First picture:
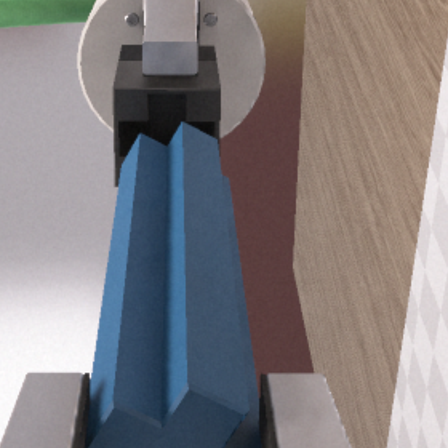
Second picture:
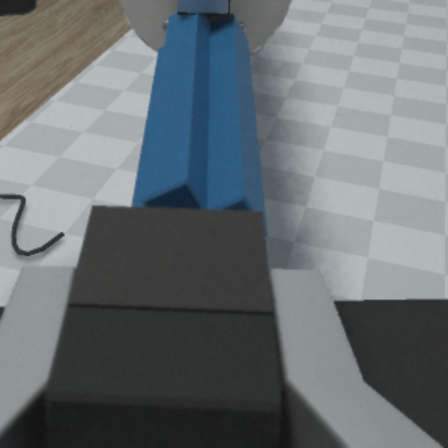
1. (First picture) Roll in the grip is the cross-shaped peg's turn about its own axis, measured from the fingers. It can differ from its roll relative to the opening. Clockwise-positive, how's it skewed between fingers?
+29°
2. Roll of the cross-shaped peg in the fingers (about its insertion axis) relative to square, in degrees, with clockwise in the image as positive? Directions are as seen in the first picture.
29°
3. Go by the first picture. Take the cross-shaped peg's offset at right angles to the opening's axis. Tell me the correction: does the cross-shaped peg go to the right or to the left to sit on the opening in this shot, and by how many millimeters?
To the left, 2.5 millimeters
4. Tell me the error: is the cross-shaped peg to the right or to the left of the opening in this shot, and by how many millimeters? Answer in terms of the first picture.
To the right, 2.5 millimeters
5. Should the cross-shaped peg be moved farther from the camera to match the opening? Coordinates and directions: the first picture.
No
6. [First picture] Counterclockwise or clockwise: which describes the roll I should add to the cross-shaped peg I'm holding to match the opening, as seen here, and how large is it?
Counterclockwise, 29°.
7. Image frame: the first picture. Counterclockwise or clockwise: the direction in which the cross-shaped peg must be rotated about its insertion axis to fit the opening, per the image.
counterclockwise
